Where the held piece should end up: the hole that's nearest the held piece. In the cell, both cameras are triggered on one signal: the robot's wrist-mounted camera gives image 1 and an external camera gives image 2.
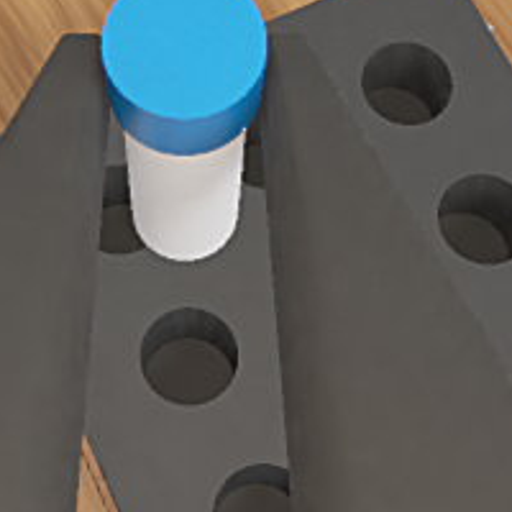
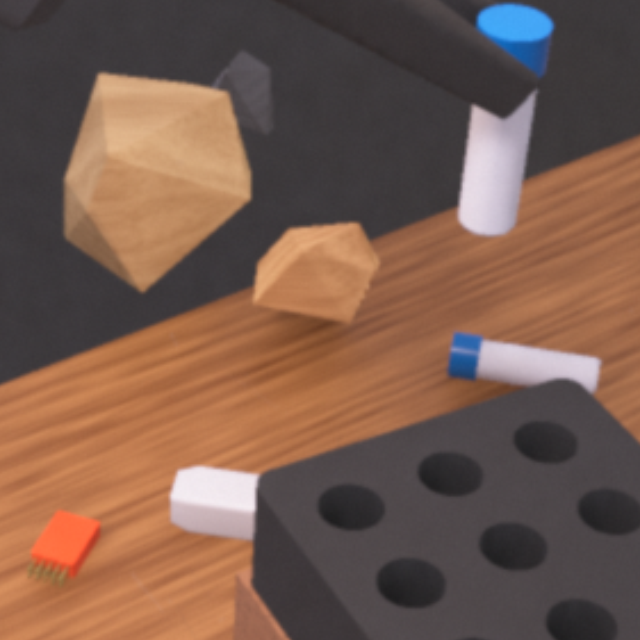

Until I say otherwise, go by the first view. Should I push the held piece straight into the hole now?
Yes. It's lined up and straight, so guide it straight in.
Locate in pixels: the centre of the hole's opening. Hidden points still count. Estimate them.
[189, 356]
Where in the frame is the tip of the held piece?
[185, 212]
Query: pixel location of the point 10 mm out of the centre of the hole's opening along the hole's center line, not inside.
[189, 341]
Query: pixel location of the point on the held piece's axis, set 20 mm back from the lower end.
[184, 154]
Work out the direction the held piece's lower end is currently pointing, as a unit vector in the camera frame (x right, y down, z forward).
[0.00, 0.42, 0.91]
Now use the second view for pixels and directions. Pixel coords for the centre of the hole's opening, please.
[450, 473]
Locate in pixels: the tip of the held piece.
[486, 221]
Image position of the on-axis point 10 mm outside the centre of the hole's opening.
[454, 444]
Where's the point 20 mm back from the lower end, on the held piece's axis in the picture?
[497, 145]
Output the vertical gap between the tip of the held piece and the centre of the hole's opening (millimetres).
76
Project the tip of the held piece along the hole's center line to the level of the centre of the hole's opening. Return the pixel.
[450, 471]
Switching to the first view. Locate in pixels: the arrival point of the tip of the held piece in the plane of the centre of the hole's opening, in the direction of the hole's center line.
[184, 355]
